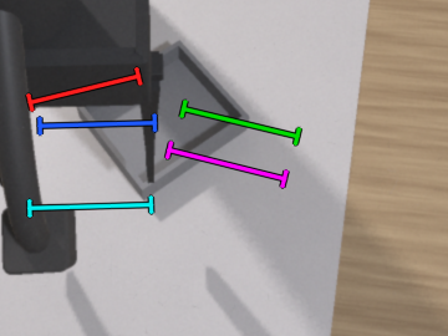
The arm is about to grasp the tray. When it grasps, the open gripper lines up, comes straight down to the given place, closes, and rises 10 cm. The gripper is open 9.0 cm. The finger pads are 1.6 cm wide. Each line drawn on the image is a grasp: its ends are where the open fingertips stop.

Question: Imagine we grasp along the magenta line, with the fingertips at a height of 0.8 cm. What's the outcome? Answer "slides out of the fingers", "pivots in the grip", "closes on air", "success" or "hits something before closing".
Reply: success
